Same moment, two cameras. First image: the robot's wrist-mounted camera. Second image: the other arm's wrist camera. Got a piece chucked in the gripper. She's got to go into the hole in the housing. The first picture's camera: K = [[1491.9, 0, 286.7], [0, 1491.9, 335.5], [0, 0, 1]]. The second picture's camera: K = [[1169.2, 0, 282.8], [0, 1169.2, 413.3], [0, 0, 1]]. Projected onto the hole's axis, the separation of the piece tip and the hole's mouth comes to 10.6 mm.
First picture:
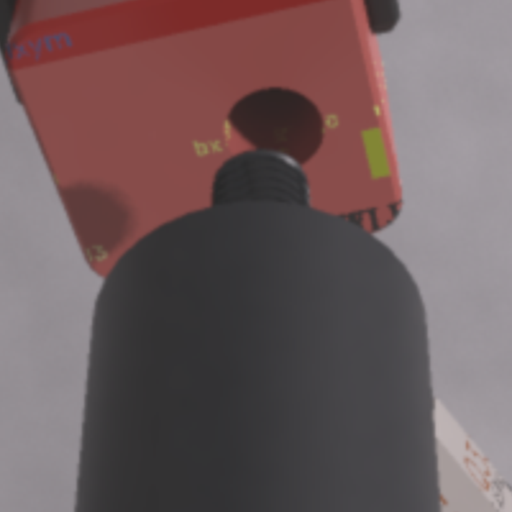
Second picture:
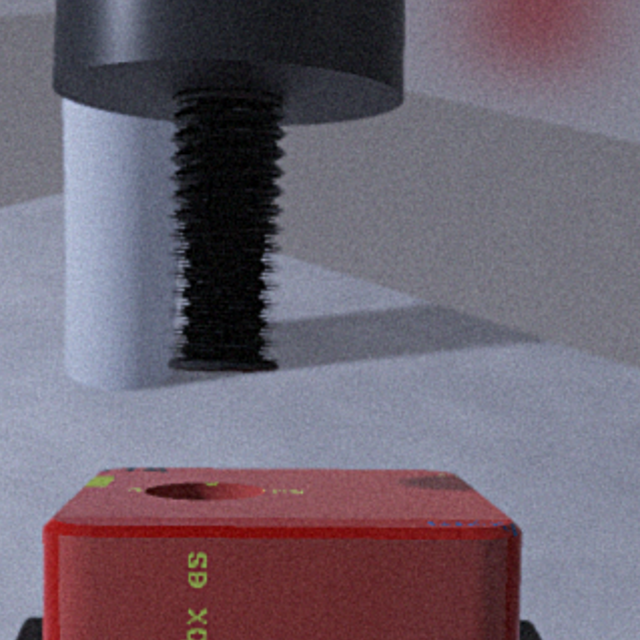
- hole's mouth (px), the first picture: (274, 130)
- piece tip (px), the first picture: (260, 188)
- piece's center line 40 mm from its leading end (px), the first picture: (258, 479)
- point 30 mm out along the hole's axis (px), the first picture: (281, 312)
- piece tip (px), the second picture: (222, 369)
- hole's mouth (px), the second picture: (204, 491)
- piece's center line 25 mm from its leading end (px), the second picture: (230, 71)
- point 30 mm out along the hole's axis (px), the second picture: (206, 139)
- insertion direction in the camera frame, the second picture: [-0.01, 1.00, 0.08]
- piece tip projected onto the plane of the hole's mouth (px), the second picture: (222, 491)
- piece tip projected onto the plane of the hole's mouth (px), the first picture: (259, 130)
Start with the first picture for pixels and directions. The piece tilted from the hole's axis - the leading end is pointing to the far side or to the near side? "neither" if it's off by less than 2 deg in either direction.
neither
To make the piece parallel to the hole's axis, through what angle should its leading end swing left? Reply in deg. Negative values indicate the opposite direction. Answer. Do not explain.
1
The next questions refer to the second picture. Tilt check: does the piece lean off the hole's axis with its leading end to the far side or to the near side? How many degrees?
0 deg
